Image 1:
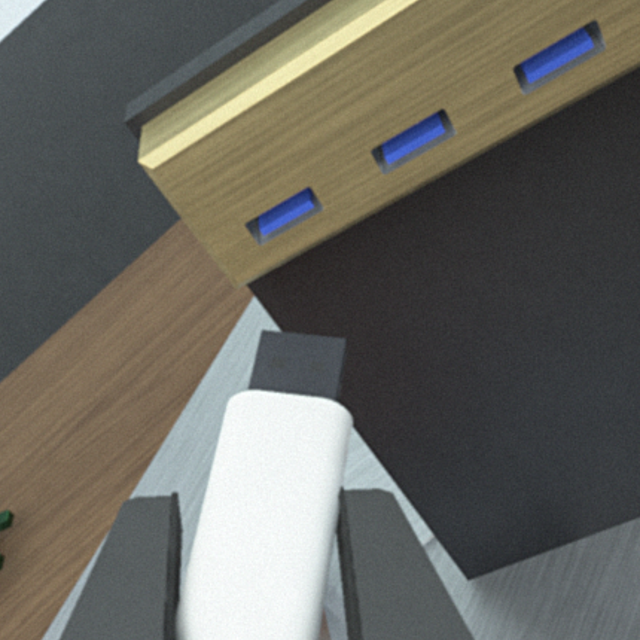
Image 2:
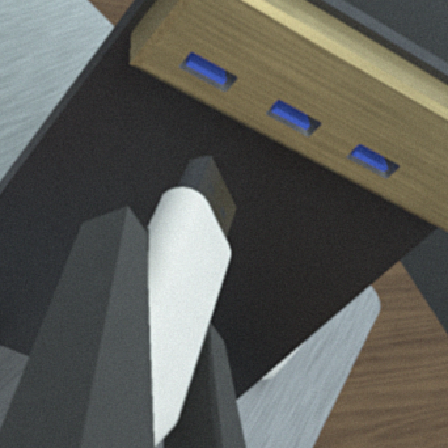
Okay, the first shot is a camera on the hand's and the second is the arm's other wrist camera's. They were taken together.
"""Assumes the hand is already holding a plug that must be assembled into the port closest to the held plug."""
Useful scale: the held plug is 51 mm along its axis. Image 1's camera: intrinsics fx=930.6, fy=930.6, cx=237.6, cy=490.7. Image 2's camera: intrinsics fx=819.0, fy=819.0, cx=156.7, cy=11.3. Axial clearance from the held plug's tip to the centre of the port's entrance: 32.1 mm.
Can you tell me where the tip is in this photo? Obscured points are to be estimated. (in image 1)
x=303, y=343

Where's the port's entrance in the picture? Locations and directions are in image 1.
x=283, y=216

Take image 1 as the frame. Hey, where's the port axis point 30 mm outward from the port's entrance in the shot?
x=294, y=326

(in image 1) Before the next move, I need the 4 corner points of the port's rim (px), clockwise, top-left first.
x=243, y=224, x=309, y=185, x=324, y=209, x=259, y=246

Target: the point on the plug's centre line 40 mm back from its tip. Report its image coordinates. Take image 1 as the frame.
x=252, y=601

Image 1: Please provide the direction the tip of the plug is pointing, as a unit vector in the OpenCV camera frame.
[0.19, -0.85, 0.50]

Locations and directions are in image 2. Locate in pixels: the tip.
x=213, y=183

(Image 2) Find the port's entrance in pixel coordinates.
x=208, y=72

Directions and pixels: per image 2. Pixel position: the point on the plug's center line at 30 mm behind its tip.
x=166, y=303

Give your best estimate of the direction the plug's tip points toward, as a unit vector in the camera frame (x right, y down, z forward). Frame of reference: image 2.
[0.30, -0.42, 0.86]

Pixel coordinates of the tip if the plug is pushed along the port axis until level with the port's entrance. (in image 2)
x=205, y=78

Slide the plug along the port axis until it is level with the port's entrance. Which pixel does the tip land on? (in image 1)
x=291, y=224

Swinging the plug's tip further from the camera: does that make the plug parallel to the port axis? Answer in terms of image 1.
Yes

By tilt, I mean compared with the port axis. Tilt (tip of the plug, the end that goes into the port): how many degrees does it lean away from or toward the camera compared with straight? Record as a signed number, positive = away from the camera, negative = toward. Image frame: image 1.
-12.0°

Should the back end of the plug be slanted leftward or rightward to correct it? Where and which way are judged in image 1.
It should be slanted rightward.

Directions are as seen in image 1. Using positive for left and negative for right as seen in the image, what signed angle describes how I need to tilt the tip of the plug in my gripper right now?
13.3°

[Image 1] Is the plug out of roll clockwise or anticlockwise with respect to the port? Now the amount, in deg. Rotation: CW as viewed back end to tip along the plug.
Clockwise, 30.5°

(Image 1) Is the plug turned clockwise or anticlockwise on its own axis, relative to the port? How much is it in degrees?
Clockwise, 30.5°

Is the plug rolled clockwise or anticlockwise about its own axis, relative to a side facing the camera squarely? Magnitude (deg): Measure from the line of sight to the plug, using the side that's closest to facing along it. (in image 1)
Anticlockwise, 7.2°

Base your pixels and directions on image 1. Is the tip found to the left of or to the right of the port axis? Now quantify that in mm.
Right, 1.1 mm

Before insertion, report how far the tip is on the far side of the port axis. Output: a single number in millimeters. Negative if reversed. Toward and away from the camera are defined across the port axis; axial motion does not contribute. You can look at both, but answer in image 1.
1.5

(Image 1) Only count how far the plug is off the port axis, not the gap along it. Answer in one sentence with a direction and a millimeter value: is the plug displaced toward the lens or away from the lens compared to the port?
It is displaced 1.5 mm away from the lens.

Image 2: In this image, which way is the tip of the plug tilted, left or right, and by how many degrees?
Right, 16.4 degrees

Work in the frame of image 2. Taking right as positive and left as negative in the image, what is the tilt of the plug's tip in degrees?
16.4°
